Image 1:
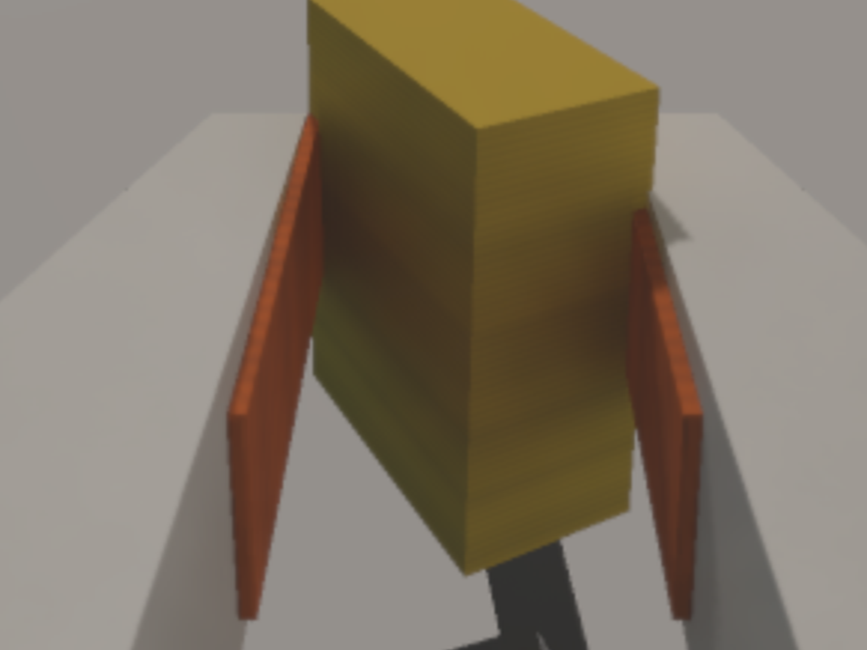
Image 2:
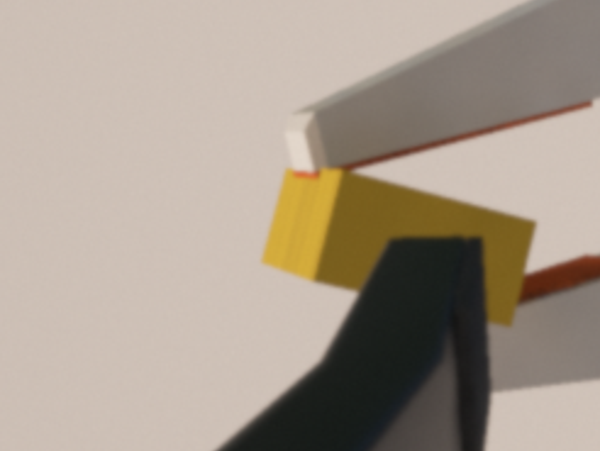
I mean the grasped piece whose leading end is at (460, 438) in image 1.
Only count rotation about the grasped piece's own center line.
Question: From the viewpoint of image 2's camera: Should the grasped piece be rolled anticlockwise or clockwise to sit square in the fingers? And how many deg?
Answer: 29 deg anticlockwise
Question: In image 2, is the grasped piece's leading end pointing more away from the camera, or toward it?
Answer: Toward
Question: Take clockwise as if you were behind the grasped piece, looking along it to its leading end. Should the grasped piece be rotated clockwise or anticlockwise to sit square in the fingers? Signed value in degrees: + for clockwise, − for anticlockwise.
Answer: 29
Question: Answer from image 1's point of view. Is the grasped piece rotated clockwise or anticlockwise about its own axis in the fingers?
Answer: Anticlockwise
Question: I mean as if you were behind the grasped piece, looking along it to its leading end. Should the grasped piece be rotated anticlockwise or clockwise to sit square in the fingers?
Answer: Clockwise
